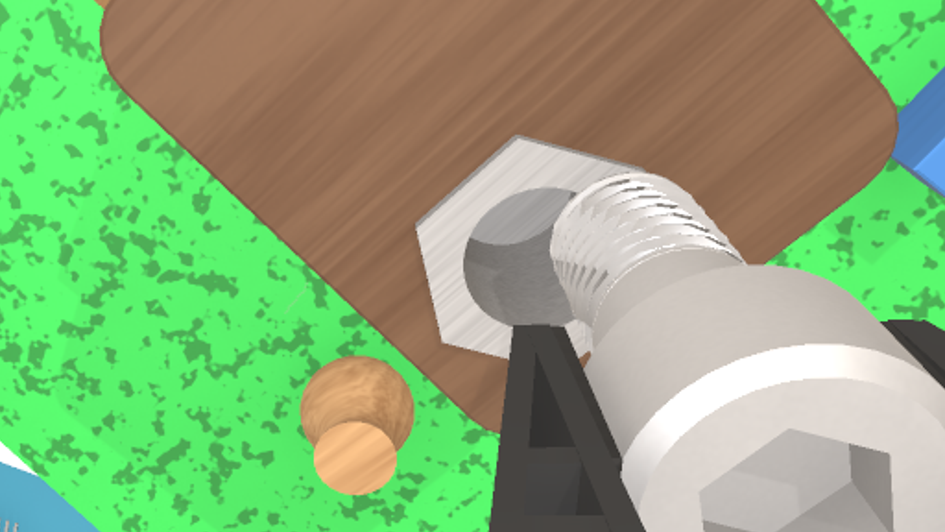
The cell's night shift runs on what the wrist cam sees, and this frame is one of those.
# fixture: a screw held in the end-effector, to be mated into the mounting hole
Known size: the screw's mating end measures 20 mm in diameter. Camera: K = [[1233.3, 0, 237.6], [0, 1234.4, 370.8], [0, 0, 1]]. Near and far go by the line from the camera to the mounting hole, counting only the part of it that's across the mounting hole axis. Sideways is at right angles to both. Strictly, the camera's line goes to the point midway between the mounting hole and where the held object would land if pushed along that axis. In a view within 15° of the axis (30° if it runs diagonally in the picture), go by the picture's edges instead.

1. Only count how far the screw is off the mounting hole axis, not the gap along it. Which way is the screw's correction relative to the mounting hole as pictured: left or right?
Left

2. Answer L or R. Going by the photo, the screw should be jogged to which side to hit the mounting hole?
L
